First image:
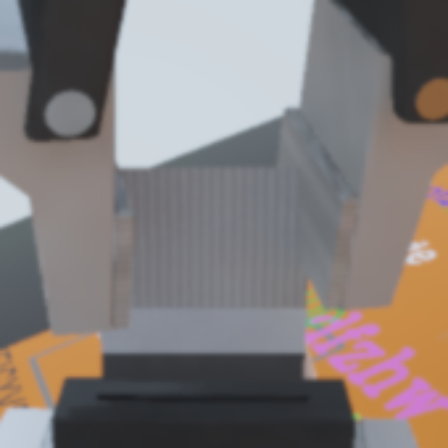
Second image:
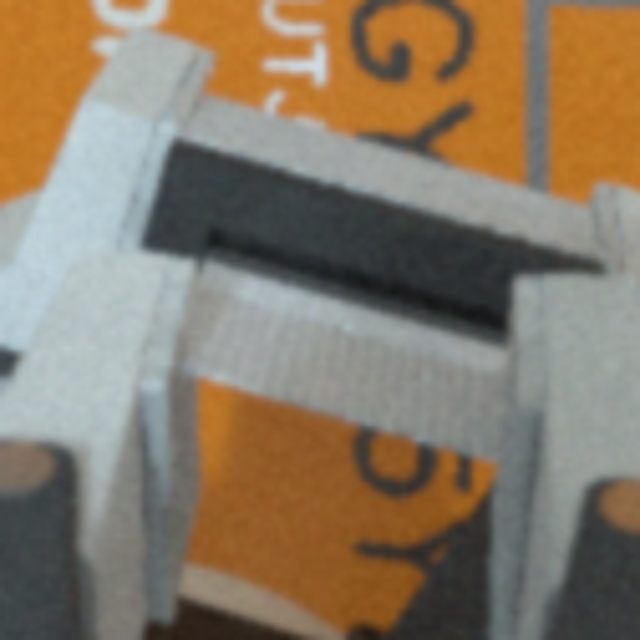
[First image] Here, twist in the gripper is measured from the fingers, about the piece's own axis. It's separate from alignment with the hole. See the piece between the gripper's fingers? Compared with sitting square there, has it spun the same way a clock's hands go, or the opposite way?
It has spun the same way as a clock's hands, by 14°.
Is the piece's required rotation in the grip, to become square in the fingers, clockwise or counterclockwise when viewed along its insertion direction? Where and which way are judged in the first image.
Counterclockwise
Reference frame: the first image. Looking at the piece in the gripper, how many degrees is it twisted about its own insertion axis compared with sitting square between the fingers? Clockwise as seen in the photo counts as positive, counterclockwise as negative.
14°
